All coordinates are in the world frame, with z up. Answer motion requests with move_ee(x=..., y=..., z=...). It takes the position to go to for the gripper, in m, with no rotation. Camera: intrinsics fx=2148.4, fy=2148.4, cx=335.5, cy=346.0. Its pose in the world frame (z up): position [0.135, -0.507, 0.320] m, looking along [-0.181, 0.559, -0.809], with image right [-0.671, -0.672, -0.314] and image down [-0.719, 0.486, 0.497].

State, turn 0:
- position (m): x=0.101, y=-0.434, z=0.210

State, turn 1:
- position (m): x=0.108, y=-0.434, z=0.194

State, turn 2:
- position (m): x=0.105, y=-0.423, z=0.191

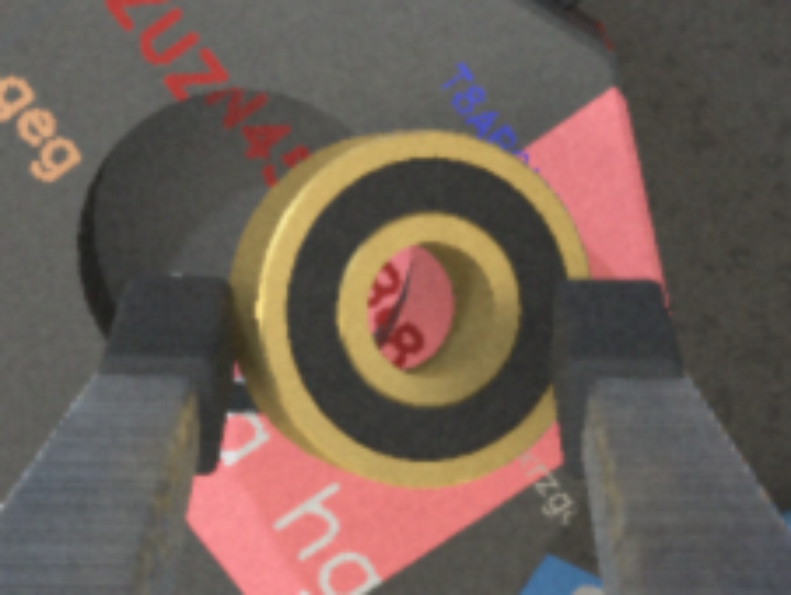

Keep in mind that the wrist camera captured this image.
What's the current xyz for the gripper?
x=0.105, y=-0.423, z=0.191

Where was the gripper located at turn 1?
x=0.108, y=-0.434, z=0.194

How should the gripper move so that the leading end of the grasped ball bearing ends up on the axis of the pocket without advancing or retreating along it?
move_ee(x=0.115, y=-0.416, z=0.194)
